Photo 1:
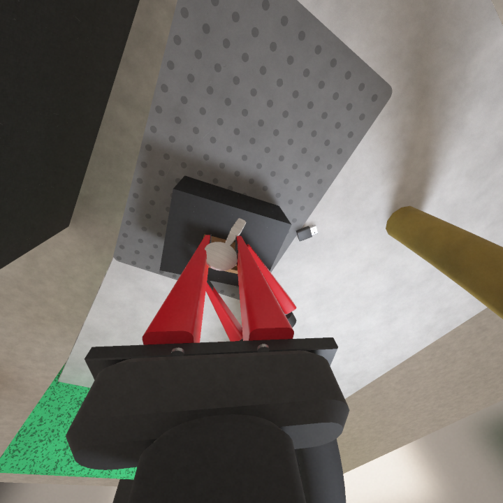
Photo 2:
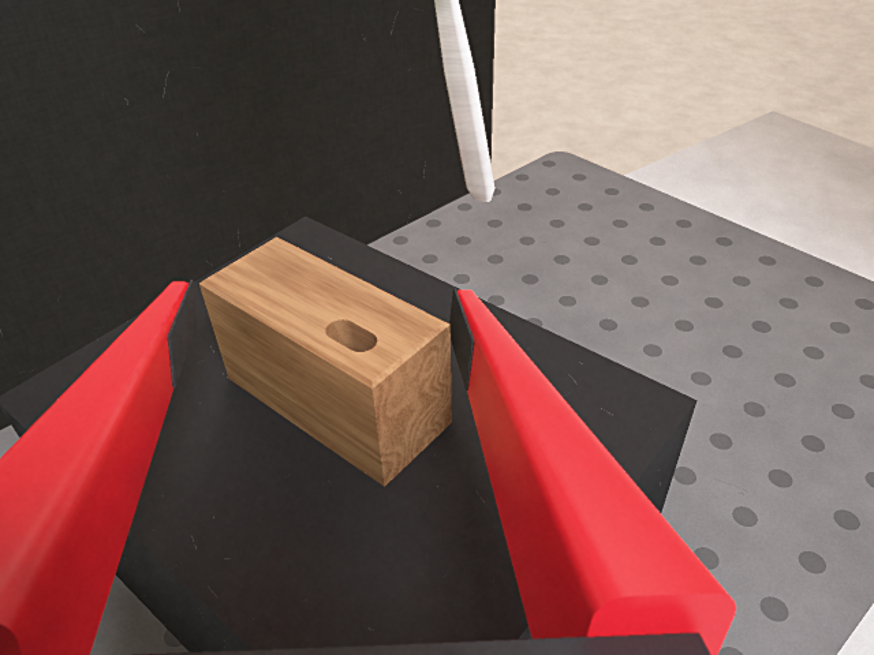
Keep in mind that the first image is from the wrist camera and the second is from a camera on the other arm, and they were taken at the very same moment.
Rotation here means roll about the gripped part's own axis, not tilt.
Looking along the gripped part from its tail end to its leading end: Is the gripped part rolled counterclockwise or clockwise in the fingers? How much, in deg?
22 degrees clockwise
